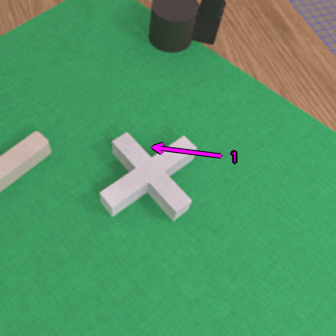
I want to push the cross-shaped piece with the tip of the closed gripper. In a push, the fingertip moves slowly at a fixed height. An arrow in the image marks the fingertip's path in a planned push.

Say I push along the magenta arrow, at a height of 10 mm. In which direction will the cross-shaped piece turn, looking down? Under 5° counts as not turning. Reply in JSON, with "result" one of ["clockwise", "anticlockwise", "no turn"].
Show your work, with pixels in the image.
The push goes from (220, 155) to (153, 147).
In the image, it goes mostly left.
The center of mass is at (149, 175).
The push's line passes above the center of mass.
Pushing left, above the center of mass, turns it counterclockwise.
Answer: {"result": "anticlockwise"}
